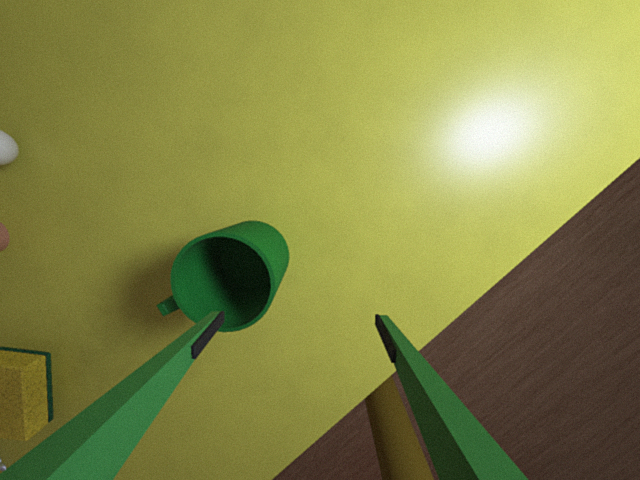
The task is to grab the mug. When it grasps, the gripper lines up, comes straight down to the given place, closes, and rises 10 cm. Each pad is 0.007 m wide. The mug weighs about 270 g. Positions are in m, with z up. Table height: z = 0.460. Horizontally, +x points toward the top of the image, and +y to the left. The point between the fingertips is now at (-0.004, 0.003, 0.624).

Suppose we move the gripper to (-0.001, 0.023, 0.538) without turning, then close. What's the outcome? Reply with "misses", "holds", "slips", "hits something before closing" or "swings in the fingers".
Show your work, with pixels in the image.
Open fingertips: (236, 269) and (333, 271)
Their height above the table: 0.078 m
Way in: clear.
The fingers overlap it by 0.024 m from their tips.
Width at the pads: 0.004 m
Once gripped, the pads press on it about 5° from head-on.
Weight: about 270 g
Center of mass: (238, 267), 0.047 m horizontally from the middle of where it's gripped
The pads can hold that.
Answer: holds

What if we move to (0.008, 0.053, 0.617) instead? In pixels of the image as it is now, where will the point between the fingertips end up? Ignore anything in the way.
(218, 294)

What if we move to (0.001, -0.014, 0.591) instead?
(326, 289)

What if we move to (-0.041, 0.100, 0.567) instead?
(188, 328)

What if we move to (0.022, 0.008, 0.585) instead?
(296, 258)
